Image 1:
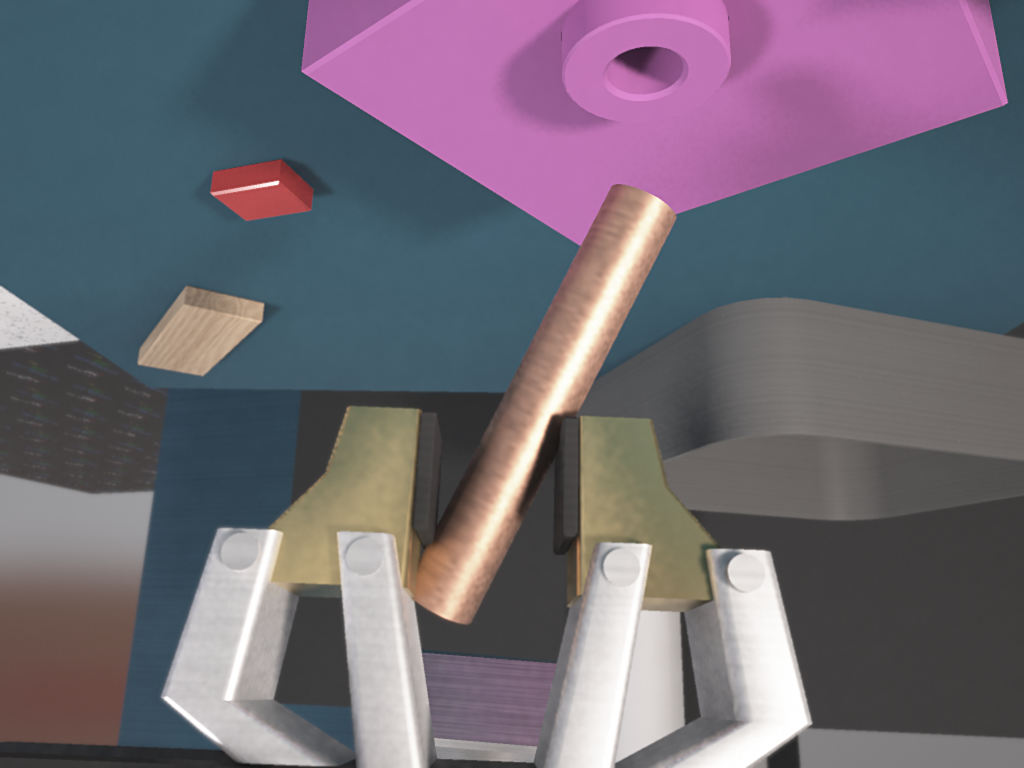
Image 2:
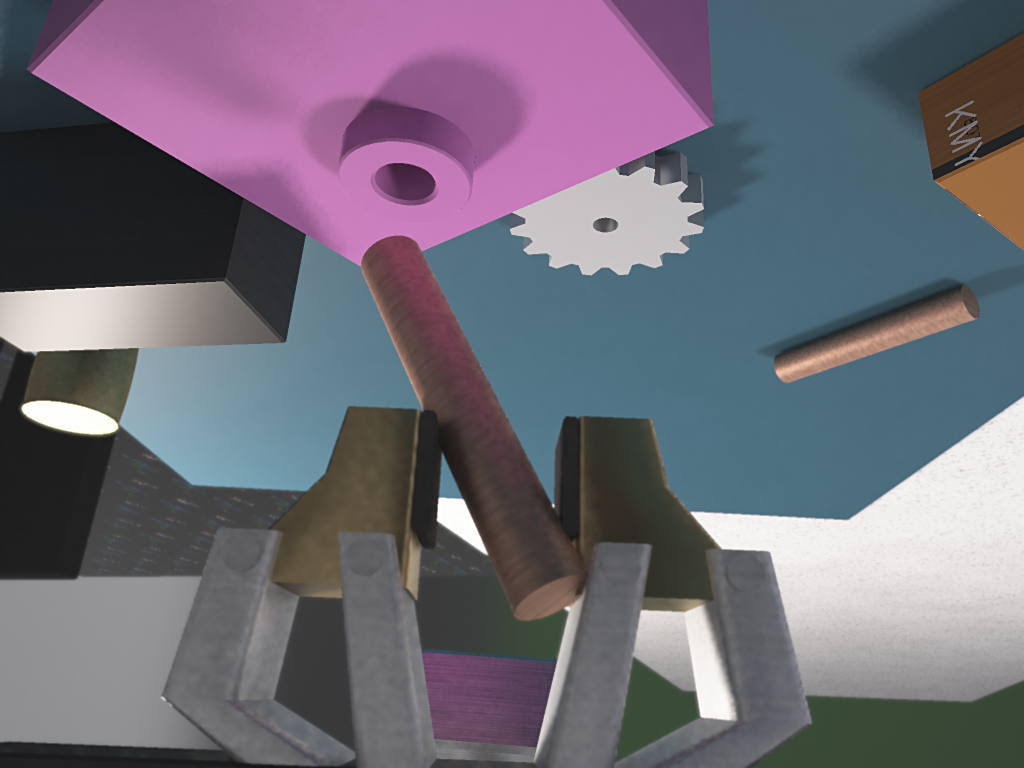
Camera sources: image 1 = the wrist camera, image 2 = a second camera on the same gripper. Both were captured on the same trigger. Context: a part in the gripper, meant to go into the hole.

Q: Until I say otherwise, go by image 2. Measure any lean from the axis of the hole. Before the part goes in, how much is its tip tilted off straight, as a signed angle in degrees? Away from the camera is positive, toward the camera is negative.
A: +19°
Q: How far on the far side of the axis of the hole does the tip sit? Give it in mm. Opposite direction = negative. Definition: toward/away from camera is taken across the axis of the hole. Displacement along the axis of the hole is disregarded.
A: -4.2
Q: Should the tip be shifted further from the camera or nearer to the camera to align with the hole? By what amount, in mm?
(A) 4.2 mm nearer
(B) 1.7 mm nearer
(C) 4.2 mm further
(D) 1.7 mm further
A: C
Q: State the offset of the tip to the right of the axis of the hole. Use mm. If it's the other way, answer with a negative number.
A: -0.6
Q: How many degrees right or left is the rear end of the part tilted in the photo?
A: 23° right.
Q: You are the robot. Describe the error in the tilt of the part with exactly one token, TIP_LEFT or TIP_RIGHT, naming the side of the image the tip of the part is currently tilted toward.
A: TIP_LEFT
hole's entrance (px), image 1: x=645, y=75
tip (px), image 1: x=643, y=203
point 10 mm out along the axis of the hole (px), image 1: x=647, y=134
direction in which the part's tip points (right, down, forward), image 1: [0.46, -0.89, 0.05]
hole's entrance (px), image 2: x=404, y=185
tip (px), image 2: x=391, y=260
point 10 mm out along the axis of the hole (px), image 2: x=398, y=231
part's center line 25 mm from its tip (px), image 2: x=443, y=369
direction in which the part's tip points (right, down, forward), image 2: [-0.39, -0.73, 0.56]
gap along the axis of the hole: 18.5 mm
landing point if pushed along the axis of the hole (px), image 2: x=403, y=169
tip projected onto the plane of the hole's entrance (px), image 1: x=639, y=93
